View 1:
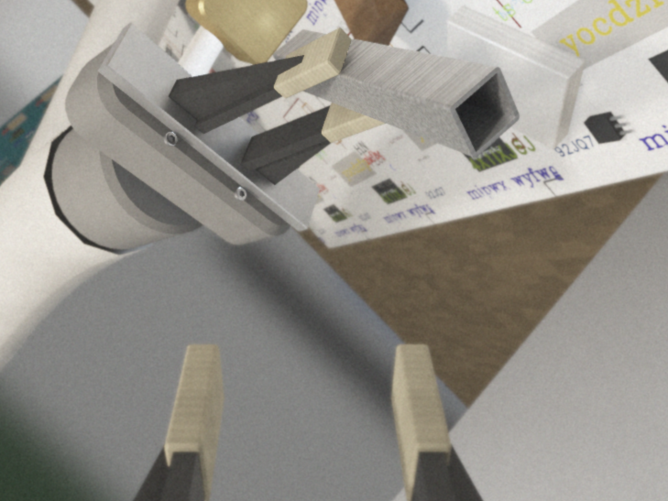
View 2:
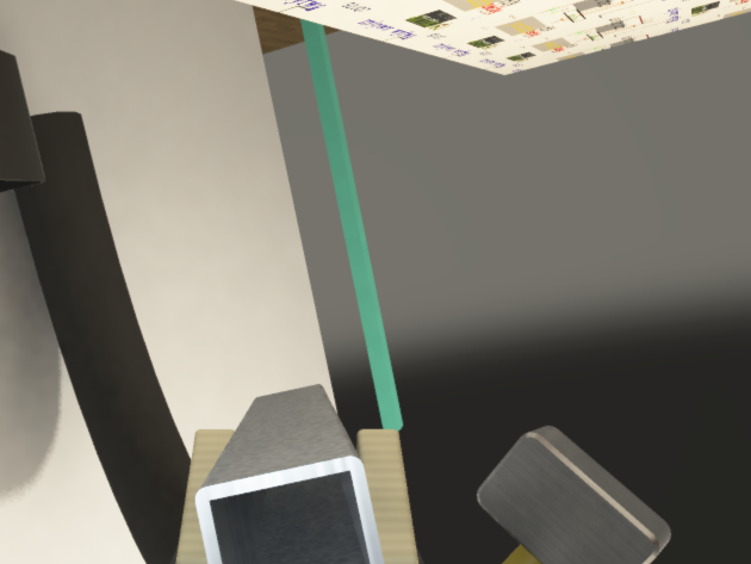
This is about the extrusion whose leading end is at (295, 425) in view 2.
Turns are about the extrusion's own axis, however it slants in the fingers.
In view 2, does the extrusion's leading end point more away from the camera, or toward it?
Away
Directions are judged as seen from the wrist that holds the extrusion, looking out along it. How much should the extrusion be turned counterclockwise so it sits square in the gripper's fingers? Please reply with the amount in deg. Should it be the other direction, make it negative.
-12
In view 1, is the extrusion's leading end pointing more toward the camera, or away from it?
Toward
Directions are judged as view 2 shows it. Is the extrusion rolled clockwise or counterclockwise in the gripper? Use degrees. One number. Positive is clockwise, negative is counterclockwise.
-12
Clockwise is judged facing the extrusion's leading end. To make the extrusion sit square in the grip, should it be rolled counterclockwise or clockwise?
Counterclockwise
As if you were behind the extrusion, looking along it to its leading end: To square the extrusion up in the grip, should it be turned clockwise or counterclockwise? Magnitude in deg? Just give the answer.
12 degrees clockwise
